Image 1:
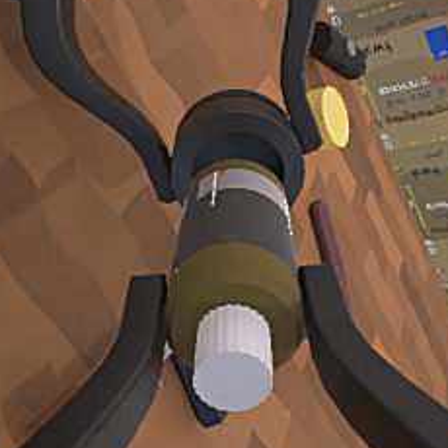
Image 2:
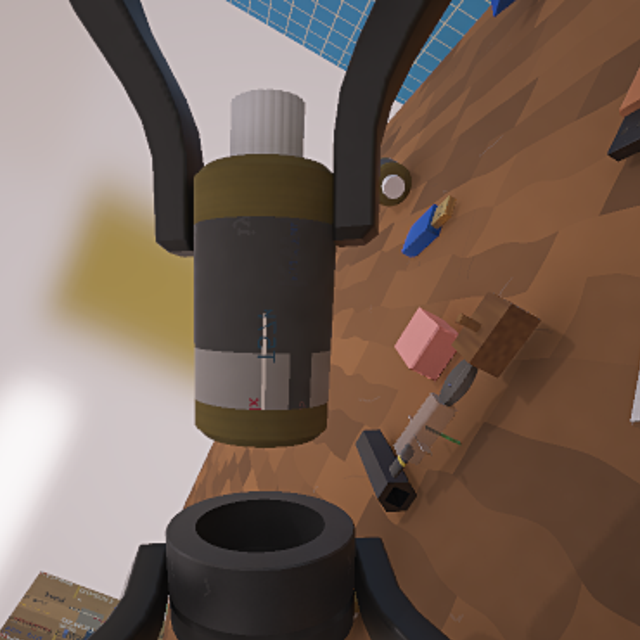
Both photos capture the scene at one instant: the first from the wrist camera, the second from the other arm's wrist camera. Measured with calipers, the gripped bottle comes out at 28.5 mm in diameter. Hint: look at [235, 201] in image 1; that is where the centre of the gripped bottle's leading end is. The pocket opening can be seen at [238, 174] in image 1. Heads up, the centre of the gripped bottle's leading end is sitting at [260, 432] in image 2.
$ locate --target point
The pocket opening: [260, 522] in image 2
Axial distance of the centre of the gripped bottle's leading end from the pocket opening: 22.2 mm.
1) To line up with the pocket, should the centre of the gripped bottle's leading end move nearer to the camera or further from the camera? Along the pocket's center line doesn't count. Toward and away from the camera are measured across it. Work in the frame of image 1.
further
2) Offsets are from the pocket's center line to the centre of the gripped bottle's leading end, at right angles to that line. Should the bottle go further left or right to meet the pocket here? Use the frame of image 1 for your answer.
right
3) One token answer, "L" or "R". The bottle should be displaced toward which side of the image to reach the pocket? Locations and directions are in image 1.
R
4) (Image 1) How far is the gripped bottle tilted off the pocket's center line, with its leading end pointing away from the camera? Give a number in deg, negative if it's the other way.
0
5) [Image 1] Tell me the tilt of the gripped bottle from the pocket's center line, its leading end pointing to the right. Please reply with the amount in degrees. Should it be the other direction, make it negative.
3
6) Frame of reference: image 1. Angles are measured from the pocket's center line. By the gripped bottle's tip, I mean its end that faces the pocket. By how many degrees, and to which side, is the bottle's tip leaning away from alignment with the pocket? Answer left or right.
3 degrees, right
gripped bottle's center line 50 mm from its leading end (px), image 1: [233, 324]
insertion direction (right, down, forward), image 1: [-0.03, -0.37, 0.93]
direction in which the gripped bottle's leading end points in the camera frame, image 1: [0.02, -0.37, 0.93]
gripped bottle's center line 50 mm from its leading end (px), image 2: [266, 187]
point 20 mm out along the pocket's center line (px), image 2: [257, 439]
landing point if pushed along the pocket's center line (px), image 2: [263, 527]
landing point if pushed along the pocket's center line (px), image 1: [232, 167]
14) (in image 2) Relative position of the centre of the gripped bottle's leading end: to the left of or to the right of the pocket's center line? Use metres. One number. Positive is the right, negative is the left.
0.0007
